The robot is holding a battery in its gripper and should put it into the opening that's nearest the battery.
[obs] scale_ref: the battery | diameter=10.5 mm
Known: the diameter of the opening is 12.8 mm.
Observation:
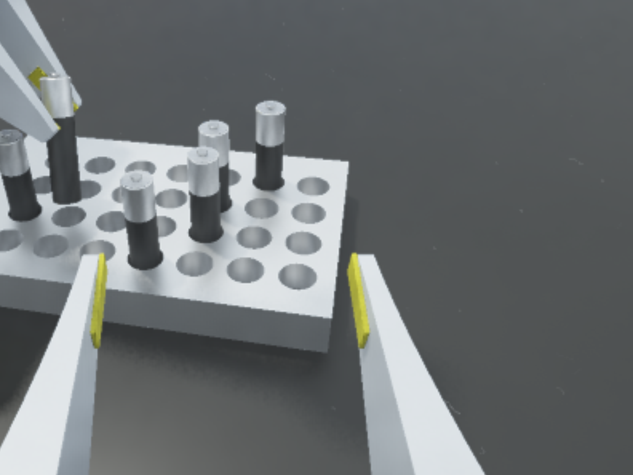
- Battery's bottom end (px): [67, 201]
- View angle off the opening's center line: 54°
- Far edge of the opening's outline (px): [66, 206]
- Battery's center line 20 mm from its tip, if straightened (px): [58, 154]
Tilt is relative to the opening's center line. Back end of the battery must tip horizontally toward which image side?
Left
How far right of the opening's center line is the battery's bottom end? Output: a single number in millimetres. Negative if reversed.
0.6
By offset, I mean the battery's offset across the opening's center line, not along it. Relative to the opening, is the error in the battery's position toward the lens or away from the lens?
Toward the lens
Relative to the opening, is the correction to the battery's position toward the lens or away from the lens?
Away from the lens
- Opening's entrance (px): [68, 216]
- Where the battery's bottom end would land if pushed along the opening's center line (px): [71, 219]
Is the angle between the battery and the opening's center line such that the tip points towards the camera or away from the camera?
Towards
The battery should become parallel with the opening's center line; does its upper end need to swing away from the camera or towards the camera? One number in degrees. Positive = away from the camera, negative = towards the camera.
-20
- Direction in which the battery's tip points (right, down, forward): [0.04, 0.95, 0.30]
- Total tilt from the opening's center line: 21°
